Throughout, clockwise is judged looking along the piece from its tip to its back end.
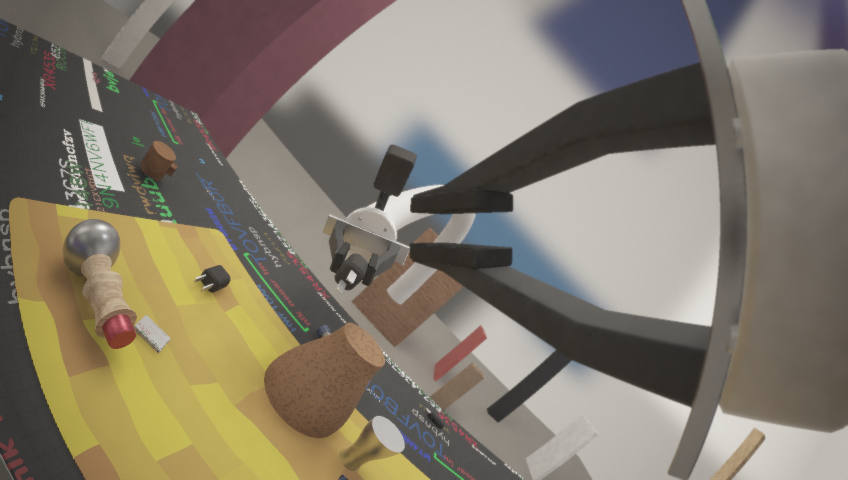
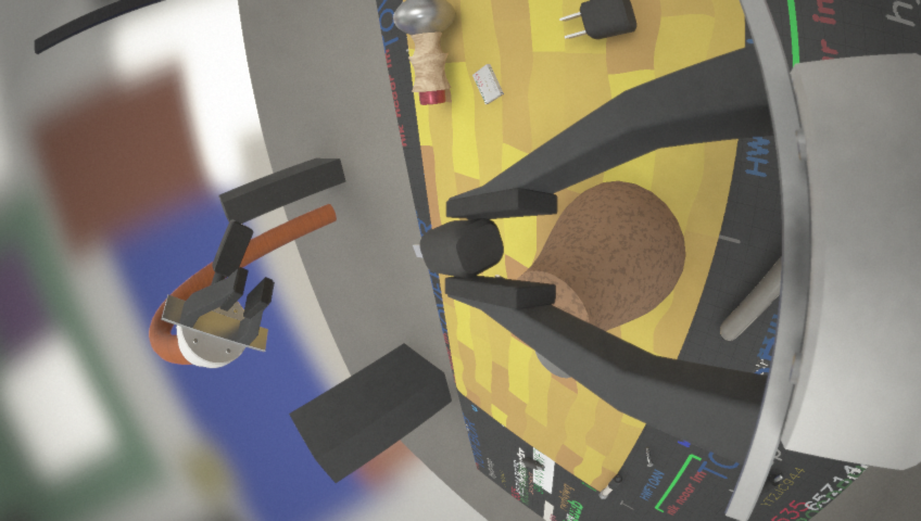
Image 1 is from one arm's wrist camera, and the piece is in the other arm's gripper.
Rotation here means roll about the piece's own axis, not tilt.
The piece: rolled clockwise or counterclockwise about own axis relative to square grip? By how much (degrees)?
24° clockwise
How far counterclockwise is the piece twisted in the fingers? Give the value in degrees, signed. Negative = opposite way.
-24
